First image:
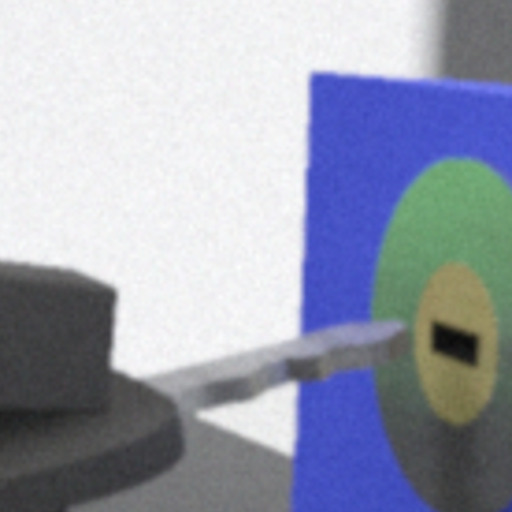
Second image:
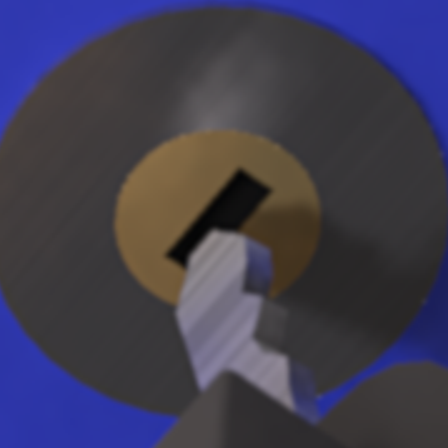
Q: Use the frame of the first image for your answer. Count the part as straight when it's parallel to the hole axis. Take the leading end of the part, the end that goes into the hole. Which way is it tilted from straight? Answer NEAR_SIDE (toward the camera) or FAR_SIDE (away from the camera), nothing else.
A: NEAR_SIDE
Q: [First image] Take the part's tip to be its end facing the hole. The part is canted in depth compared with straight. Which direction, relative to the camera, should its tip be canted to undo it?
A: Away from the camera
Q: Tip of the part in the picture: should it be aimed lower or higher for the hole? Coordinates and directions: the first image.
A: lower
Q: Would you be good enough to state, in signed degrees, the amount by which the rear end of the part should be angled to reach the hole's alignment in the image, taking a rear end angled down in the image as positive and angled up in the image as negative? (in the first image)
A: -12°
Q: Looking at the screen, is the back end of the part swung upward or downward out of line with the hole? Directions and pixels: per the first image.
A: downward
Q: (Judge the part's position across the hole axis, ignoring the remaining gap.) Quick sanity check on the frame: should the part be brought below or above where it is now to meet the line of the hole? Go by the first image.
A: Below
